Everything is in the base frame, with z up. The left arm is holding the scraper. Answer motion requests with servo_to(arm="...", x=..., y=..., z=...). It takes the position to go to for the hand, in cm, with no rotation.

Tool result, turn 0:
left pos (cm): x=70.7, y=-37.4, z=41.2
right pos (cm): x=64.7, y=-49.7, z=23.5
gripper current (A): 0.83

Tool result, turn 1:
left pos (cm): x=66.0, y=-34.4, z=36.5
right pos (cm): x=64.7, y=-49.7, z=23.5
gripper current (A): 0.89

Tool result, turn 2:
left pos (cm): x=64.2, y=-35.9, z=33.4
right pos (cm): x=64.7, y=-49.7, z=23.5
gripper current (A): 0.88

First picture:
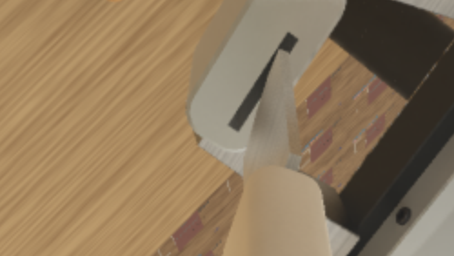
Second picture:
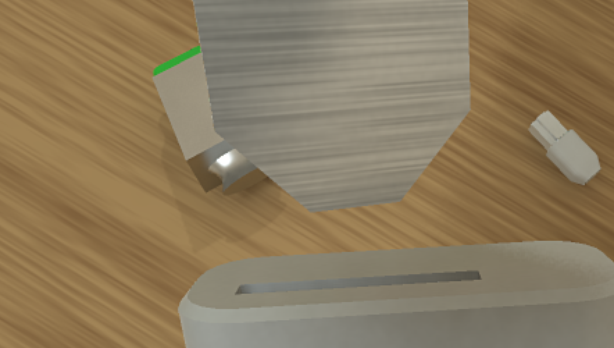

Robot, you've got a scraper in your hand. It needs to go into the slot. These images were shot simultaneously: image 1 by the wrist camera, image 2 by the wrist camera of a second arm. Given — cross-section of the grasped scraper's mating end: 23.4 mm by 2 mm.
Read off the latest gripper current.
0.88 A
